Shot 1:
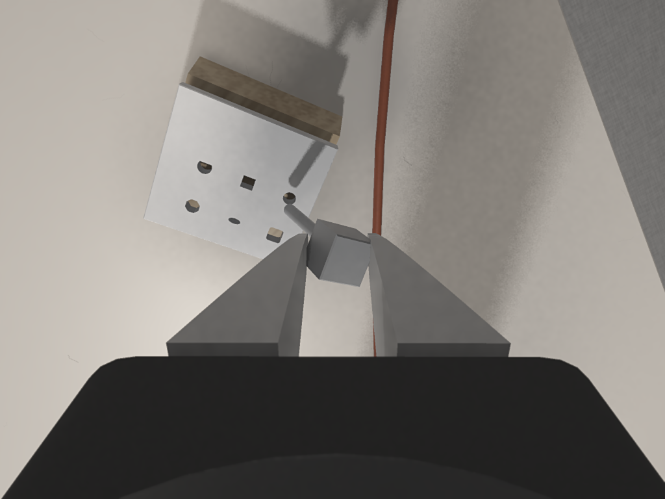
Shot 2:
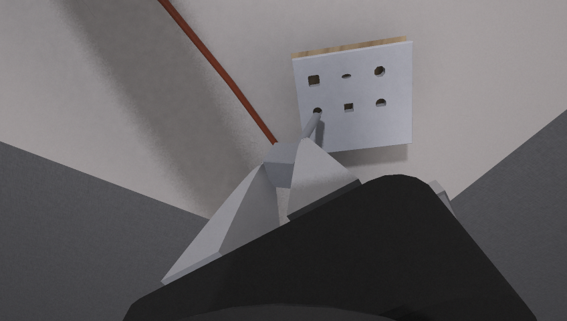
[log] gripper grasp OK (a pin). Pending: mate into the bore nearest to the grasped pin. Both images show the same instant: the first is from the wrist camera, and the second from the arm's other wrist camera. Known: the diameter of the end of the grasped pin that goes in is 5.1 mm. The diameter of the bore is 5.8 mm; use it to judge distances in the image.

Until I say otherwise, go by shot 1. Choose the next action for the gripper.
Swing the pin's back end 21 degrees left and 5 degrees farther from the camera, pivoting on its tip. Move the pin 1 mm closer to the camera. Then push it straight in.
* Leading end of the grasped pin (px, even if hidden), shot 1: [288, 209]
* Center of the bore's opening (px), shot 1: [289, 198]
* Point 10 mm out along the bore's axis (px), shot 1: [288, 206]
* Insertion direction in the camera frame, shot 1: [-0.05, -0.44, 0.90]
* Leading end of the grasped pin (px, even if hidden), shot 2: [317, 115]
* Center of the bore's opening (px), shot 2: [317, 111]
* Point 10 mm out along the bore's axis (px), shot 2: [317, 116]
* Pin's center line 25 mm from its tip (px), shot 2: [303, 138]
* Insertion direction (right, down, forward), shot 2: [0.08, -0.42, 0.90]
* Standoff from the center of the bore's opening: 10 mm
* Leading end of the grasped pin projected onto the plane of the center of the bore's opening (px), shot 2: [316, 110]
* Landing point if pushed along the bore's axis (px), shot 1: [289, 200]
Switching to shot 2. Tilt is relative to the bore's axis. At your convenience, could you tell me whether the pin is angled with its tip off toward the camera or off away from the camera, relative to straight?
Toward
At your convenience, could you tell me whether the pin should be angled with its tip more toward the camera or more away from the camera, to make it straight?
Away
